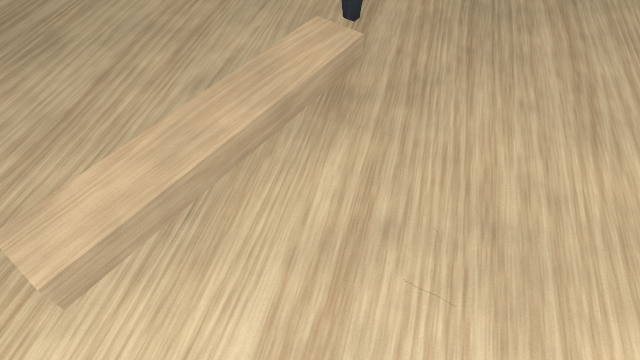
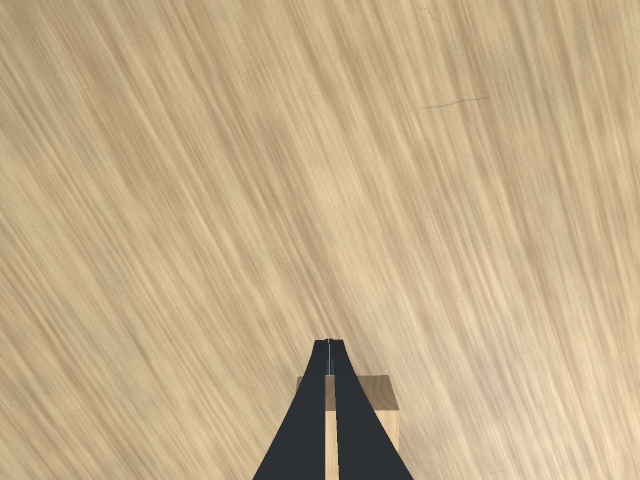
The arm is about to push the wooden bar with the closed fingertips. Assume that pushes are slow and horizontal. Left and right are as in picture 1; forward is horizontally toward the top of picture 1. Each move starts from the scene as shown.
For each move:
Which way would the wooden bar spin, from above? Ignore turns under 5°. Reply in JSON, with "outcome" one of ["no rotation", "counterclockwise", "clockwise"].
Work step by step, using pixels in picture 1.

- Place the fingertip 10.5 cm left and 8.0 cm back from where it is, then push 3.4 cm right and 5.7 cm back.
Center of mass: (221, 126)
Path: (202, 80) to (242, 139)
Looking along the push, its line passes 0.5 cm left of the center of mass.
Pushing on the left turns it clockwise.
Answer: {"outcome": "clockwise"}

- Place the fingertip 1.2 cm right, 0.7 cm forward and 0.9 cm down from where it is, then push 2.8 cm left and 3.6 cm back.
Center of mass: (221, 126)
Path: (364, 24) to (332, 48)
Looking along the push, its line passes 0.1 cm right of the center of mass.
That leaves almost no lever to turn it.
Answer: {"outcome": "no rotation"}

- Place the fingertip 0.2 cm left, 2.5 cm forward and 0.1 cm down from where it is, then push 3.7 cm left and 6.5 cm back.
Center of mass: (221, 126)
Path: (347, 4) to (301, 48)
The line of the push goes through the center of mass.
That leaves almost no lever to turn it.
Answer: {"outcome": "no rotation"}
